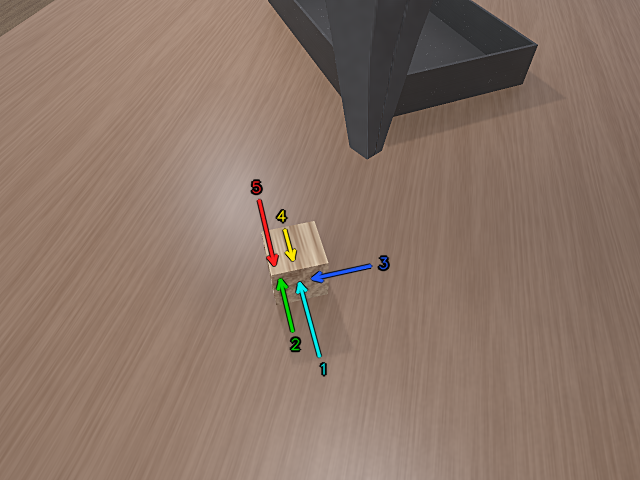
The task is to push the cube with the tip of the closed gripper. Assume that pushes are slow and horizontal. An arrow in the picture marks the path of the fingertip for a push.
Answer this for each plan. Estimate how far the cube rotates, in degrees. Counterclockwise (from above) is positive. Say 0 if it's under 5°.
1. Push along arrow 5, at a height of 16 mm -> 35
